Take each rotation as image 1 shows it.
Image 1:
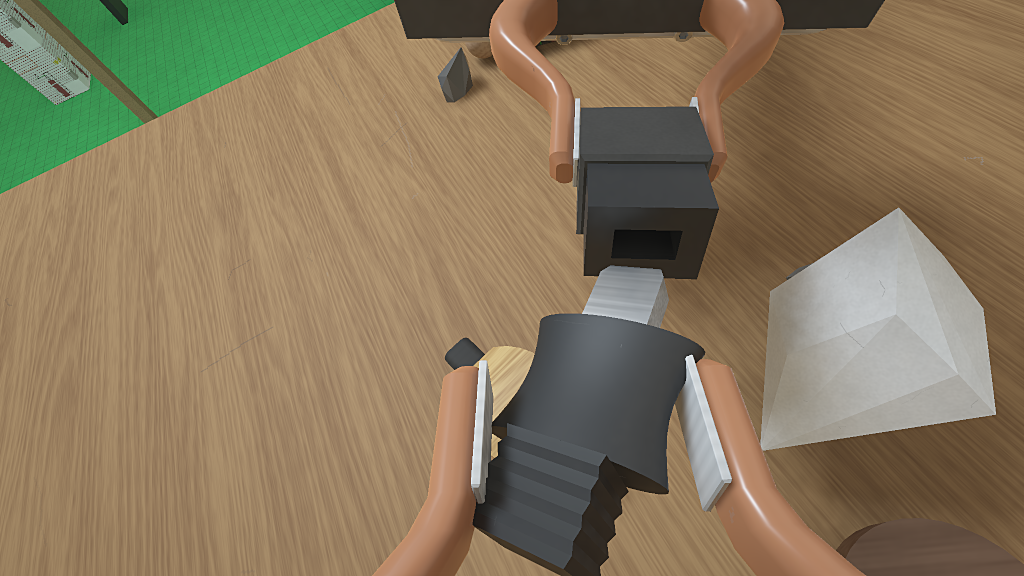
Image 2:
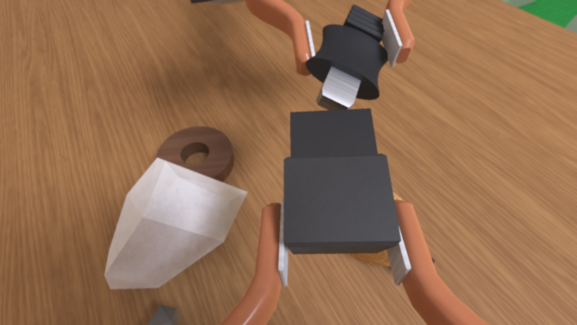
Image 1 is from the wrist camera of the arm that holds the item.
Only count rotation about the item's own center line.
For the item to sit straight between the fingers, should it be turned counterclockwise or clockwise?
Clockwise
